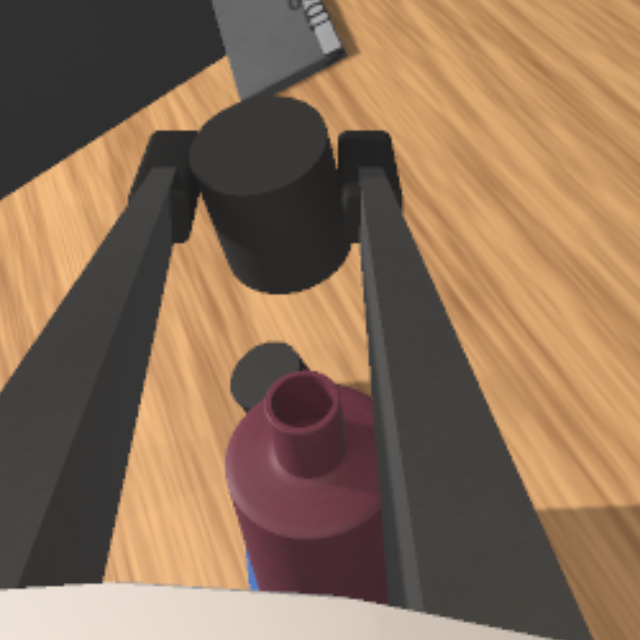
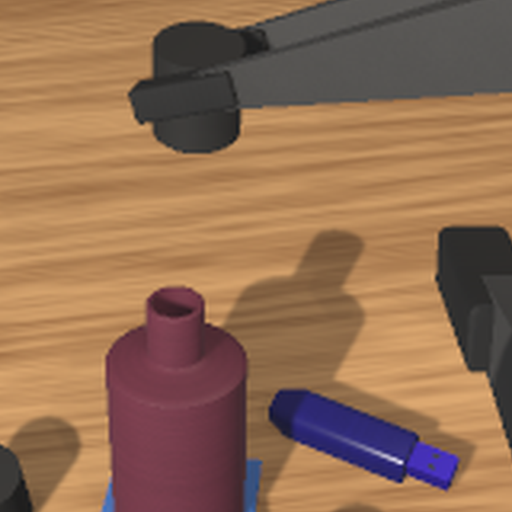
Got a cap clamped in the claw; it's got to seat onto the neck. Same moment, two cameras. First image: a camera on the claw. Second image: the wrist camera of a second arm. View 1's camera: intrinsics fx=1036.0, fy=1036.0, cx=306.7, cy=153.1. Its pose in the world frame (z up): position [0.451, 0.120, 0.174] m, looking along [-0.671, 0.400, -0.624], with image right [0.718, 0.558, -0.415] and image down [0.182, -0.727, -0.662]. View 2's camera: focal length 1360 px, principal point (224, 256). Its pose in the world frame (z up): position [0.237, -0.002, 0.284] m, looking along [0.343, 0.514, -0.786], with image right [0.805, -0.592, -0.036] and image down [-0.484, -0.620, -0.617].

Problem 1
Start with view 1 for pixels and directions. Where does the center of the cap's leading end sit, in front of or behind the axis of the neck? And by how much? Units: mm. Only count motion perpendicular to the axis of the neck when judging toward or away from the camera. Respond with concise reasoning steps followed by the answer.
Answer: View 1: leading end at (289, 244), neck at (302, 400)
View 2: leading end at (196, 129), neck at (175, 302)
Let g be the gap along the axis, d the offset away from view 1's camera, and s the offset to the right in view 1
s ≈ 2.8 mm
In view 1 it looks 22.7 mm out along the axis: 0.6 g + 0.8 d - 0.01 s = 22.7
In view 2 it looks 37.5 mm out along the axis: 0.81 g + 0.09 d + 0.58 s = 37.5
Solving: g = 44.9 mm, d = -5.2 mm
So: 5.2 mm in front
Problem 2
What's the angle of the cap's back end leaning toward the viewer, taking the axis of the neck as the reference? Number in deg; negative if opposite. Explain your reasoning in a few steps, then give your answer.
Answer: Leading end at (289, 244)
20 mm back along its center line: (259, 150)
If it were straight, that would be at (271, 143)
The difference has a component of 4.3 px toward the viewer
At about 4.63 px/mm, that's 4.3 / 4.63 = 0.9 mm
Its back end leans asin(0.9 / 20) = 3° that way, so its leading end points away from the viewer
So: +3
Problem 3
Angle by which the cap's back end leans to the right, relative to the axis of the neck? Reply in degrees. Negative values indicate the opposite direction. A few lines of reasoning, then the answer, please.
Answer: Leading end at (289, 244)
20 mm back along its center line: (259, 150)
If it were straight, that would be at (271, 143)
The difference has a component of 12.7 px to the left
At about 7.29 px/mm, that's 12.7 / 7.29 = 1.7 mm
Its back end leans asin(1.7 / 20) = 5° that way, so its leading end points to the right
So: -5
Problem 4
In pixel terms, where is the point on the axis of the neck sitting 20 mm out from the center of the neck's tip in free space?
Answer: (287, 329)
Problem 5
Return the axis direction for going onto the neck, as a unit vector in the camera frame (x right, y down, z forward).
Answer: [0.12, 0.75, 0.65]
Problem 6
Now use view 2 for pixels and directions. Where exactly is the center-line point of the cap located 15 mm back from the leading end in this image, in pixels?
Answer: (198, 70)
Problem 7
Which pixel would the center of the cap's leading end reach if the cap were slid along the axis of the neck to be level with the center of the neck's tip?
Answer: (197, 296)
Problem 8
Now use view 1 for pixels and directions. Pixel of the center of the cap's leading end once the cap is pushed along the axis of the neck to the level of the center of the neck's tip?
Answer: (321, 420)
